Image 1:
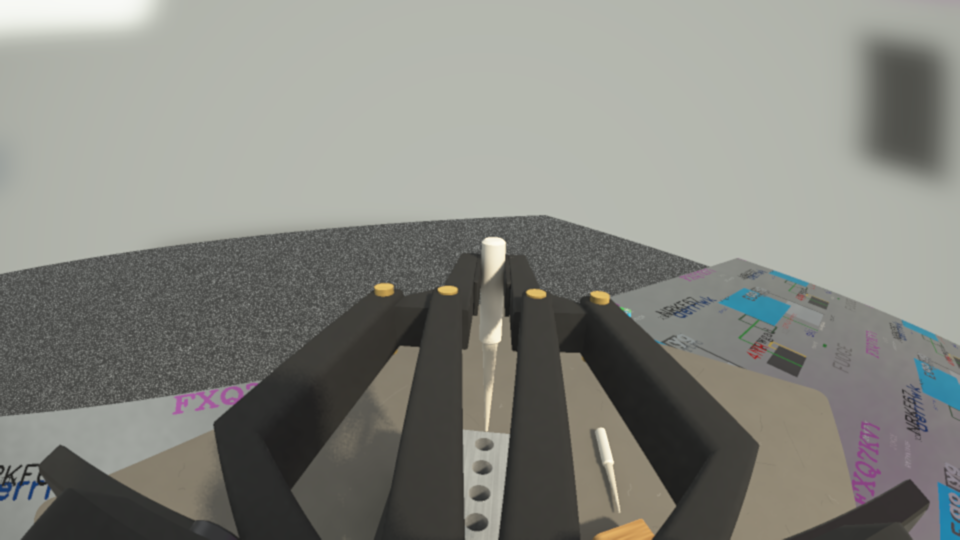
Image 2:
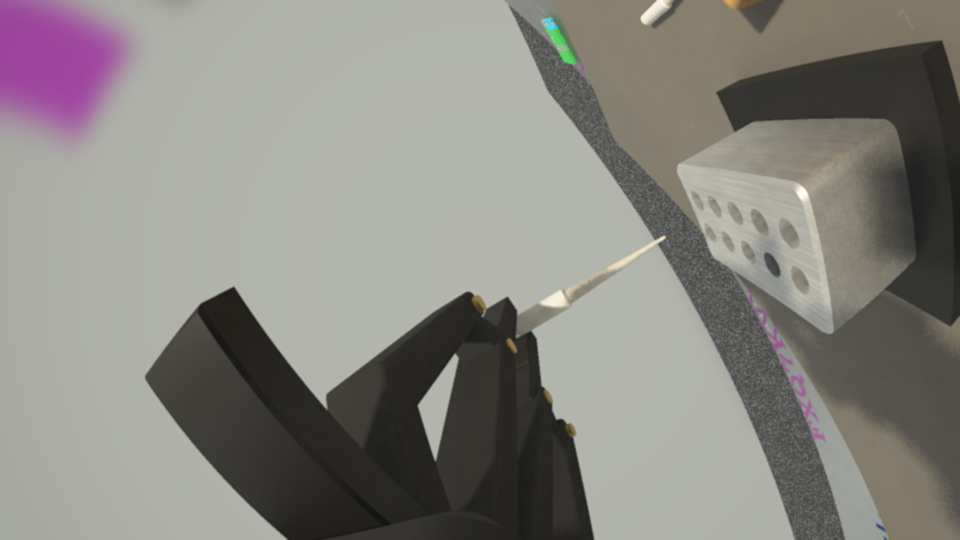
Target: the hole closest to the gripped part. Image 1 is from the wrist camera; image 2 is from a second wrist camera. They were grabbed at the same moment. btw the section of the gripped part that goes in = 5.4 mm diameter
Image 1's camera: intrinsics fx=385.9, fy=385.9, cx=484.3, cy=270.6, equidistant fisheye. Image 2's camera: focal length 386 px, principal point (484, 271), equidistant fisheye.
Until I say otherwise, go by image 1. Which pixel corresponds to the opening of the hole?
(482, 467)
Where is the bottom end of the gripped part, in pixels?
(486, 430)
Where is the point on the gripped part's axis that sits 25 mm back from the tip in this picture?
(488, 380)
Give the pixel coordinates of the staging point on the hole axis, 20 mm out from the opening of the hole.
(485, 435)
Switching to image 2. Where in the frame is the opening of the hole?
(714, 206)
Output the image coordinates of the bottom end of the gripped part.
(665, 236)
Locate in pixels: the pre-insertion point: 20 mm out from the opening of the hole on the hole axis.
(672, 231)
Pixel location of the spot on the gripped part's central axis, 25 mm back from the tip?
(608, 272)
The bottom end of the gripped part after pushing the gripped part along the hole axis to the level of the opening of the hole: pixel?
(715, 206)
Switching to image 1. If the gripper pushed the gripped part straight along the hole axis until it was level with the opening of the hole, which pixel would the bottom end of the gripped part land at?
(482, 468)
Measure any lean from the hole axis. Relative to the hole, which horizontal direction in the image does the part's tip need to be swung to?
Left
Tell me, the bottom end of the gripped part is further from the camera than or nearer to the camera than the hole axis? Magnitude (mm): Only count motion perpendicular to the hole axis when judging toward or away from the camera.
0.8 mm nearer
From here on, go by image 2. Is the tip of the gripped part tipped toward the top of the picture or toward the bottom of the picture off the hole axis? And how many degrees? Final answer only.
3° up
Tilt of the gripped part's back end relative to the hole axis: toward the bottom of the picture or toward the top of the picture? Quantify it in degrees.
3° down
